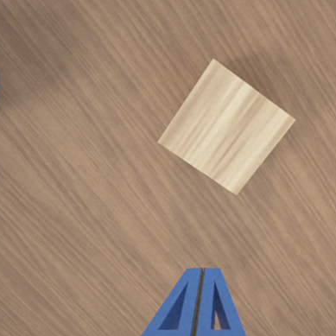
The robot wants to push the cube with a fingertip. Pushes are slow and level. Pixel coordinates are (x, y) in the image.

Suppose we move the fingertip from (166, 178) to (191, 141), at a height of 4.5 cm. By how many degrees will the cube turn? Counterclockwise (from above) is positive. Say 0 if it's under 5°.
-9
